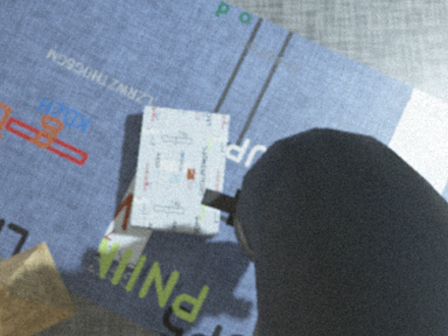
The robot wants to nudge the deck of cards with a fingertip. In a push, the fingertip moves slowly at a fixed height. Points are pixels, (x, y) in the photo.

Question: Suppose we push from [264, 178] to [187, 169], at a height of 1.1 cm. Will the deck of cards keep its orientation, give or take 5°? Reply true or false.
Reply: true

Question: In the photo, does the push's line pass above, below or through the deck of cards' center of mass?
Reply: Through it

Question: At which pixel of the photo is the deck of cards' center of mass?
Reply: [180, 171]

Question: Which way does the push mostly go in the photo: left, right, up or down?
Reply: left
